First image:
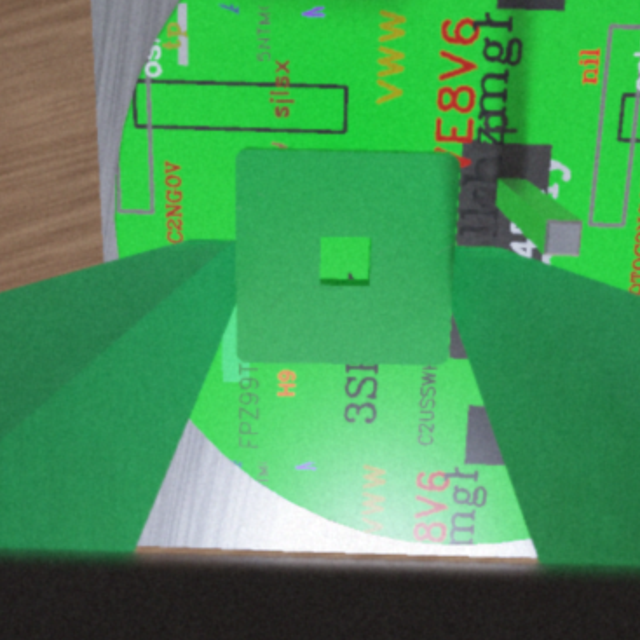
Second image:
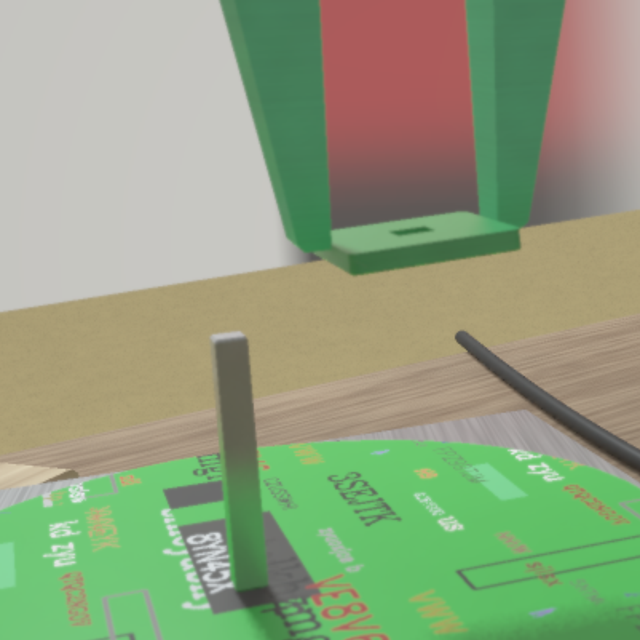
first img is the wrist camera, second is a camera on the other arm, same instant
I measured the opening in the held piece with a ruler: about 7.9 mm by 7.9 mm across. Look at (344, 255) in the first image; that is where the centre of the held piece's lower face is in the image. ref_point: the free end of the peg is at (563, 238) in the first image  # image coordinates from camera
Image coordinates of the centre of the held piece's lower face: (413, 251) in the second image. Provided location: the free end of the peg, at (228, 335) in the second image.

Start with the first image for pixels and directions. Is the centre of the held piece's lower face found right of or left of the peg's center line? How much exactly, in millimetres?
Left, 38.7 mm
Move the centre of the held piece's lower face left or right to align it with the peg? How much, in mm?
Right, 38.7 mm
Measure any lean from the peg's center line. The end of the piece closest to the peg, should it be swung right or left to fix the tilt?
It should be swung right.
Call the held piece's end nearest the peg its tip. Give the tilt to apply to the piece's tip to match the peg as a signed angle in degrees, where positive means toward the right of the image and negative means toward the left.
+2°
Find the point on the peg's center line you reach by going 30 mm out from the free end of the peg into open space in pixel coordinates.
(616, 284)
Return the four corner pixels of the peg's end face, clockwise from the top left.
(550, 223), (580, 224), (577, 253), (547, 252)
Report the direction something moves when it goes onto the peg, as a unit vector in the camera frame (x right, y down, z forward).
[0.01, -0.25, 0.97]
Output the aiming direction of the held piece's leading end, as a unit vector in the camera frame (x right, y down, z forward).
[-0.04, -0.26, 0.97]
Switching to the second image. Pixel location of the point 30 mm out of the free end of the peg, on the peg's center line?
(215, 181)
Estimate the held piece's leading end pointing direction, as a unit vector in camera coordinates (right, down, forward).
[0.09, 0.98, 0.16]
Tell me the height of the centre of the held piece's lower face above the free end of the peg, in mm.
12.2 mm
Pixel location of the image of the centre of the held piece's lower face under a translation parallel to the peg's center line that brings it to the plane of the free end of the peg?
(417, 310)
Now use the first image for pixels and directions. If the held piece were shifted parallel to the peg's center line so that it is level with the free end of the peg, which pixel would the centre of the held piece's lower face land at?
(345, 239)
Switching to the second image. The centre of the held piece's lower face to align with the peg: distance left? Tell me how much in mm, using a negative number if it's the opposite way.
37.6
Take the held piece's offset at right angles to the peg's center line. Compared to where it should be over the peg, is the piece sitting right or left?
right
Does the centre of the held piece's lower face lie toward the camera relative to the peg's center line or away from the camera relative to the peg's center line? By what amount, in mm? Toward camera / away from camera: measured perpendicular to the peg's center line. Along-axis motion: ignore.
Away, 9.4 mm
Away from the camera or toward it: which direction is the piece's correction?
Toward the camera.
